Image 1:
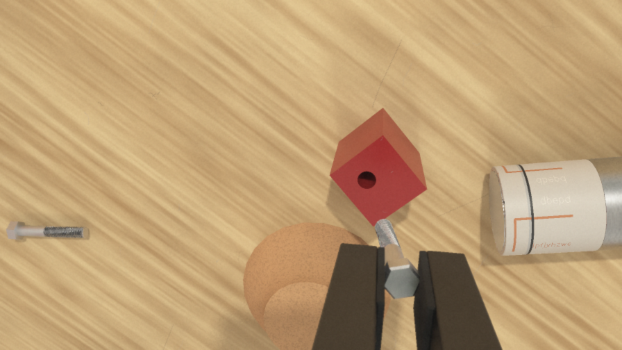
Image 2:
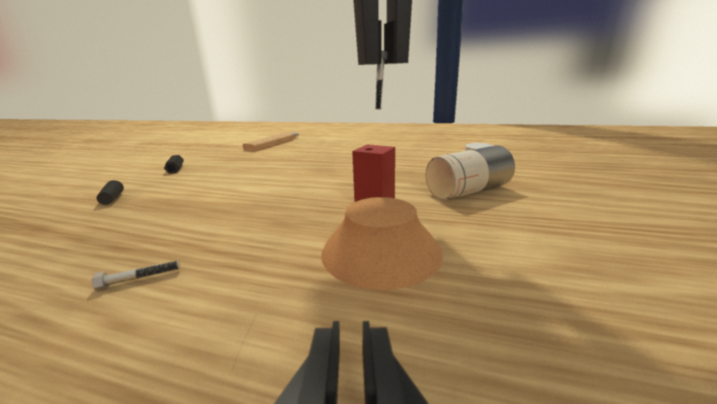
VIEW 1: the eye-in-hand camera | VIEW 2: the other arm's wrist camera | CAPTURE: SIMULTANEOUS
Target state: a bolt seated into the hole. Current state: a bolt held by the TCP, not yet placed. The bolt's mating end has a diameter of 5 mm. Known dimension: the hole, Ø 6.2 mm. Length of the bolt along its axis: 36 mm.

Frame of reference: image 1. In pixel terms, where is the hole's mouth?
(366, 180)
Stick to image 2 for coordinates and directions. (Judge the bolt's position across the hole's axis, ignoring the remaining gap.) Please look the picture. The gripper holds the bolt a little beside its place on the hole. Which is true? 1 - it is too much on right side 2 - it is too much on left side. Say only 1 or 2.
1
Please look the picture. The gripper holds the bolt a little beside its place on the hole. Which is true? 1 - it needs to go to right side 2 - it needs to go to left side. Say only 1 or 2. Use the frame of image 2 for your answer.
2
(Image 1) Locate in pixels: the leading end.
(383, 226)
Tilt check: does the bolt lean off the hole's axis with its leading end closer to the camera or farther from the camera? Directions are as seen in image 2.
closer
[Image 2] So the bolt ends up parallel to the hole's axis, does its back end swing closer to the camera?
yes
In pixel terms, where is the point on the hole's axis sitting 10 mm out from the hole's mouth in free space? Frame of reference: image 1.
(365, 191)
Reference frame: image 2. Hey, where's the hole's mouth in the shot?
(369, 149)
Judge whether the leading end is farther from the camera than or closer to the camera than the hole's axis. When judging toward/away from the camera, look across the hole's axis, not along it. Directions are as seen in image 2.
closer
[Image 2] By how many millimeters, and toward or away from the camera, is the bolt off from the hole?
1 mm toward the camera.
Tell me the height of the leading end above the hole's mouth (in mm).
27
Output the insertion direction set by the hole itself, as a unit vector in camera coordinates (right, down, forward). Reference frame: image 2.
[0.04, 0.92, 0.39]
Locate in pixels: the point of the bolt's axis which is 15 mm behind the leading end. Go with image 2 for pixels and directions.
(379, 85)
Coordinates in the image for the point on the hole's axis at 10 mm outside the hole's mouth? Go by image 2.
(368, 135)
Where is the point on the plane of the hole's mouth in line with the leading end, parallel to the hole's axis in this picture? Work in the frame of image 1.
(383, 192)
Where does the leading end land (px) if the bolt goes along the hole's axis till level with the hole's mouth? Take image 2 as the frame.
(378, 149)
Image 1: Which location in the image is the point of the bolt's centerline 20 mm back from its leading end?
(392, 255)
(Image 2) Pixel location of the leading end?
(378, 109)
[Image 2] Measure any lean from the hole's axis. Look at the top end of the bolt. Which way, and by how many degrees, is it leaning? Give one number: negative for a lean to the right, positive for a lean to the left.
-4.1°
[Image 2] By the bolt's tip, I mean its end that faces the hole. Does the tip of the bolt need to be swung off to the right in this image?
Yes.
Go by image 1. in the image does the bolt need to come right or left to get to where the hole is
left
